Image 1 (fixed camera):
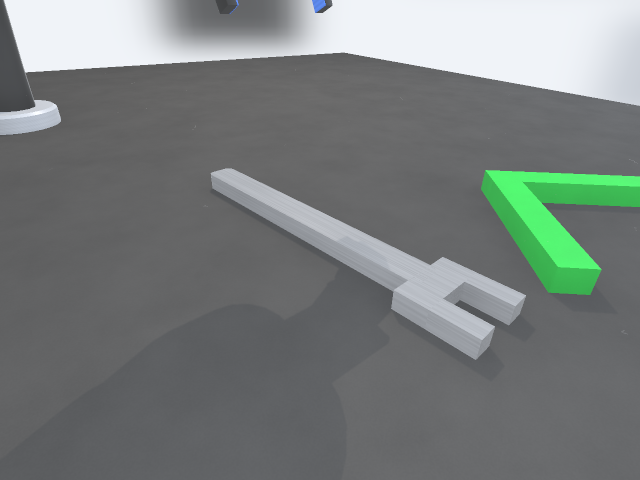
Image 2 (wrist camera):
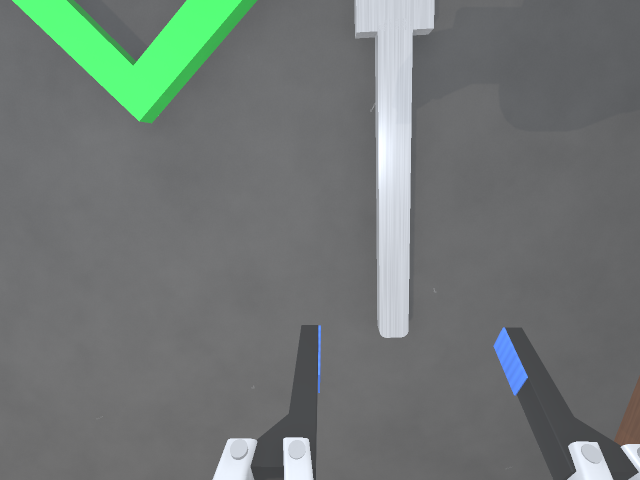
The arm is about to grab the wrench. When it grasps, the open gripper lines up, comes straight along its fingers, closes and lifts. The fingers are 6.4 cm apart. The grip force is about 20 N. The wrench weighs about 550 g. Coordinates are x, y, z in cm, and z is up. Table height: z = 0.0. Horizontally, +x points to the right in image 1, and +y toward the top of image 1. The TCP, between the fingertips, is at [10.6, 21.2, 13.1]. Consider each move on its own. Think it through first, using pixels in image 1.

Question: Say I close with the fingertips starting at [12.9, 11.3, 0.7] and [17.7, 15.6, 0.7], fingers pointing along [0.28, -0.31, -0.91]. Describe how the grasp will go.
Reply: Open fingertips: [313, 269] and [387, 233]
Their height above the table: 0.7 cm
Way in: clear.
The fingers overlap it by 0.9 cm from their tips.
Width at the pads: 2.0 cm
Once gripped, the pads press on it head-on.
Weight: about 550 g
Center of mass: [333, 236]
The pads can hold that.
Answer: It's held firmly, and lifts cleanly.

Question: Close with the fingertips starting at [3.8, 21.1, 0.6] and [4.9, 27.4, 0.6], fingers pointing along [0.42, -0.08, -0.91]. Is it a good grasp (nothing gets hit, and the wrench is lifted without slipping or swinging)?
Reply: Open fingertips: [196, 195] and [227, 166]
Their height above the table: 0.6 cm
Way in: clear.
The fingers overlap it by 0.6 cm from their tips.
They meet a corner or a slope.
That's too steep for friction to hold.
Answer: No.
